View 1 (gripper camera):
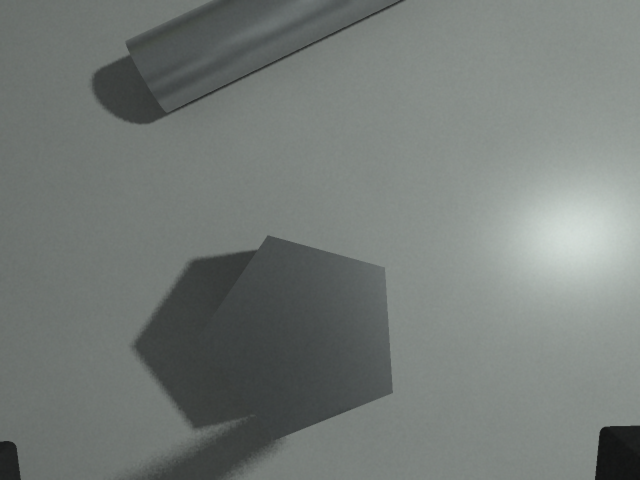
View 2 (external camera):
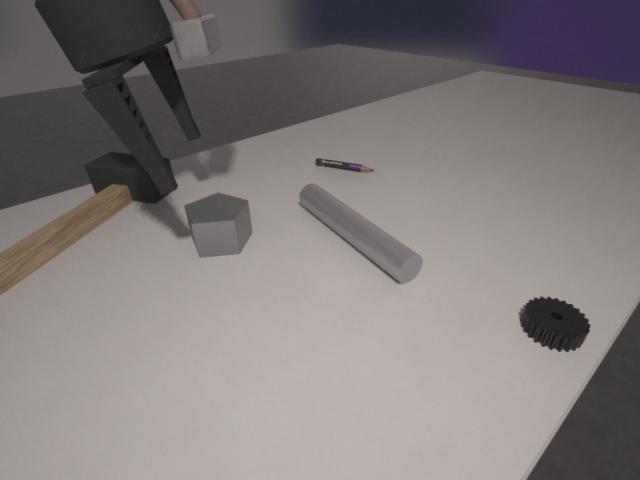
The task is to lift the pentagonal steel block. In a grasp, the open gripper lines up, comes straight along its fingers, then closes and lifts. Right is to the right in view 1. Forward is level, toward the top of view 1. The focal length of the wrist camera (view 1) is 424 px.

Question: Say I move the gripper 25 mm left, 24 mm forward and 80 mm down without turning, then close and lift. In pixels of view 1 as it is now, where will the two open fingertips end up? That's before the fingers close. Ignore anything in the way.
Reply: (102, 313) and (388, 308)

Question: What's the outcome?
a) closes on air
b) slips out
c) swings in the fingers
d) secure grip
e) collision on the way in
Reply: d

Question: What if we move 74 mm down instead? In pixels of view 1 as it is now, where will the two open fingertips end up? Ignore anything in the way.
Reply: (160, 382) and (460, 375)

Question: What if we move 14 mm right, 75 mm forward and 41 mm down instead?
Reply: (178, 150) and (533, 147)

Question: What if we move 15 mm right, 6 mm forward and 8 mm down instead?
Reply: (124, 422) and (637, 410)

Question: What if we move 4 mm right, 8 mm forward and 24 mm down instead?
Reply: (108, 394) and (547, 384)
